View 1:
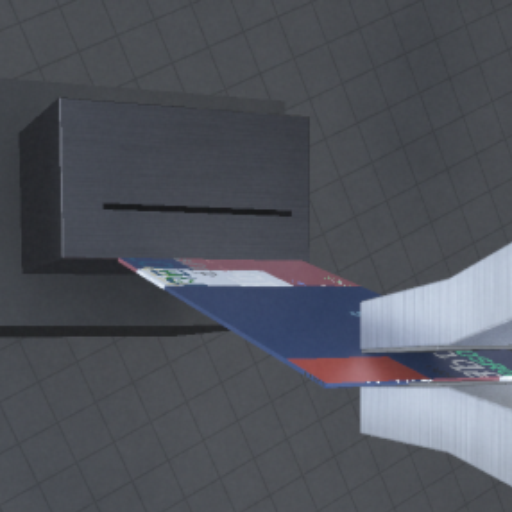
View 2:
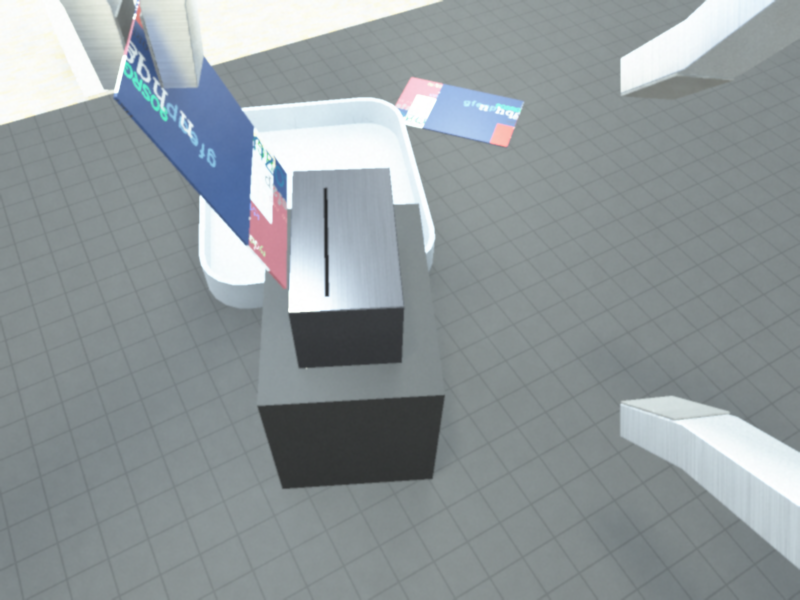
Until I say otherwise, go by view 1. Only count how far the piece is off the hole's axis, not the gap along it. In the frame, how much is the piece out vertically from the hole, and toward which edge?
13.4 mm, toward the bottom edge
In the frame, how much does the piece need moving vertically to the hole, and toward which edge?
13.4 mm, toward the top edge
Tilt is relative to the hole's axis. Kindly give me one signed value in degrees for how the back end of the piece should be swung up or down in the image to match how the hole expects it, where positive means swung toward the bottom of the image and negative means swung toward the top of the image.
-21°
